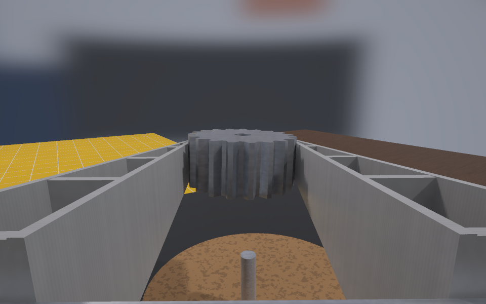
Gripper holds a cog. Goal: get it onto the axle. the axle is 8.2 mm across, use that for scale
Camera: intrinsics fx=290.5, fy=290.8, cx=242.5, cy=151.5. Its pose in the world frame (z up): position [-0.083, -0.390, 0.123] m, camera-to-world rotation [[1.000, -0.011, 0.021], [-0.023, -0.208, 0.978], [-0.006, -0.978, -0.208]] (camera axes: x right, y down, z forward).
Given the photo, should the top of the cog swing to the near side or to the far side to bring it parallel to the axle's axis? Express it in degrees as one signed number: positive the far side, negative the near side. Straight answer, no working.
-1

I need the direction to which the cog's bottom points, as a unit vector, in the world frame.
[-0.03, -0.02, -1.00]

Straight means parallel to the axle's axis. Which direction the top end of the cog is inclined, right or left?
It is inclined to the right.

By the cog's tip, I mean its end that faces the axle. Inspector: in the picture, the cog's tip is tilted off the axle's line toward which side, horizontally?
Left

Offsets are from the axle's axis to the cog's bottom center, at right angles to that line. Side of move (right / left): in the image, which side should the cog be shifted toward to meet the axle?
Right

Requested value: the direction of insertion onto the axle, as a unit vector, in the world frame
[0.00, 0.00, -1.00]

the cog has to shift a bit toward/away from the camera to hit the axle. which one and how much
toward, 2.2 mm

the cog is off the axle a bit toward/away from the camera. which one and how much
away, 2.2 mm

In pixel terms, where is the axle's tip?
(248, 254)

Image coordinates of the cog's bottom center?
(241, 182)

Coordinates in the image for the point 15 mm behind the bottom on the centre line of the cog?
(241, 152)

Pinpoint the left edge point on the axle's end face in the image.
(240, 254)

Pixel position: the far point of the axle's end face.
(248, 250)

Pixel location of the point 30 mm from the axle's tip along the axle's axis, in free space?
(248, 200)

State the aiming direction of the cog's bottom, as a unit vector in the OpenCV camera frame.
[-0.03, 0.98, 0.18]

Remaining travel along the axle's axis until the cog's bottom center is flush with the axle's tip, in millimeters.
38.9 mm

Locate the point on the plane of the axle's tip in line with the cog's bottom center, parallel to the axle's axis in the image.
(241, 252)

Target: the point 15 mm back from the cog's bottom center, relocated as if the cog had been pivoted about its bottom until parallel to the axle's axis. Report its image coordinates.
(241, 152)
